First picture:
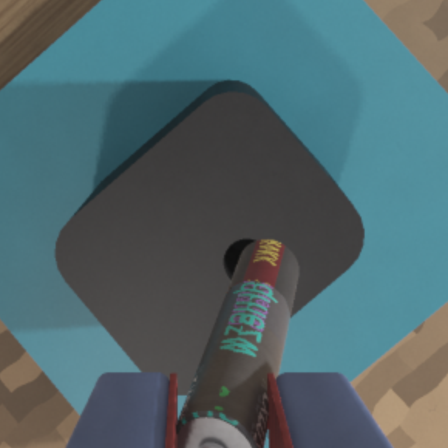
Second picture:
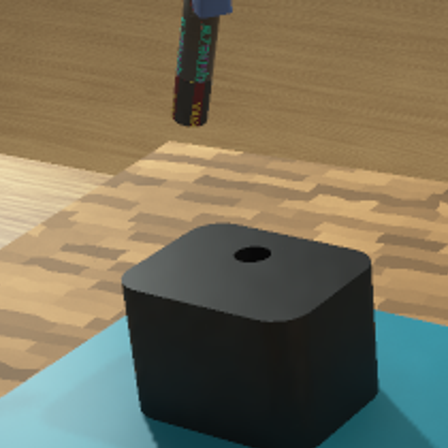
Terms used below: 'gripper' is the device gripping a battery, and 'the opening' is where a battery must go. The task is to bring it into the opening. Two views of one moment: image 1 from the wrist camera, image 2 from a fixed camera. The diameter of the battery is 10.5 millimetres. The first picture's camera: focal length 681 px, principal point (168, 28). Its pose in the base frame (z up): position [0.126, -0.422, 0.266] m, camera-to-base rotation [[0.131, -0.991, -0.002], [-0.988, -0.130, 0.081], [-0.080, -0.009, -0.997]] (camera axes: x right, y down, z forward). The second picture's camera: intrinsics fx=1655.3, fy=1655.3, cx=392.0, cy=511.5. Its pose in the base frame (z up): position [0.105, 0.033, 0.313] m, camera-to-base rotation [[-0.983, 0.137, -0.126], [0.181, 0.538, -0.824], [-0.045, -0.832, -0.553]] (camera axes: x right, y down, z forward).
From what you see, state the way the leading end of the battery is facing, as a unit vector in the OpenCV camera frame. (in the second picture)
[-0.18, 0.73, 0.66]

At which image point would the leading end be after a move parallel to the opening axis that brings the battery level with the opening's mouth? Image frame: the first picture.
(256, 203)

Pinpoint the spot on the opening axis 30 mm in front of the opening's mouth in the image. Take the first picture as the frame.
(252, 313)

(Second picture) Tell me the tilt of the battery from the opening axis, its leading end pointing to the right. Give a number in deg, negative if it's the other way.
-12

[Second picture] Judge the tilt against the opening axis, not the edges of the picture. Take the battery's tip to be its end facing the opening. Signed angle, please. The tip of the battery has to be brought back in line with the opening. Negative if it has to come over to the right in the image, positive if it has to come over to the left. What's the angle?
-12°

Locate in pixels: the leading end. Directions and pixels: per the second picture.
(189, 118)

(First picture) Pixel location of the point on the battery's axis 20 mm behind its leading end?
(249, 332)

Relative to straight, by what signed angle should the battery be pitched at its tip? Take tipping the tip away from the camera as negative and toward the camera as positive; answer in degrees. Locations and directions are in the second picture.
+10°

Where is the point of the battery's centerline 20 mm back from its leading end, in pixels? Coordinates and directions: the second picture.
(196, 56)

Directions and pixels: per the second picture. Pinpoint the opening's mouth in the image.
(252, 254)

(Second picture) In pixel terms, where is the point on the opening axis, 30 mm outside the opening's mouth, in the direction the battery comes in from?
(243, 161)

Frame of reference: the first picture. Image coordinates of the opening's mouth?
(247, 262)

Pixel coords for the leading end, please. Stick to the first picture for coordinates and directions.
(269, 266)

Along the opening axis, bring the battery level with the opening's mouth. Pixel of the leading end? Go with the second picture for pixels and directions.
(205, 259)

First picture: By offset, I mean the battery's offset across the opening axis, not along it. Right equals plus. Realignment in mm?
-4.3 mm

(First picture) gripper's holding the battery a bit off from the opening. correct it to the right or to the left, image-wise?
to the left

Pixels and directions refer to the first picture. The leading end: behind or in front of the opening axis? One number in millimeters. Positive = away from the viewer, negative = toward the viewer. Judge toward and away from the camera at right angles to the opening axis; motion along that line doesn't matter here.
-13.8

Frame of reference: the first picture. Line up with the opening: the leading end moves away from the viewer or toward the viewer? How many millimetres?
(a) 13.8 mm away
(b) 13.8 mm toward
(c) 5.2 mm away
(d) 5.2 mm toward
a
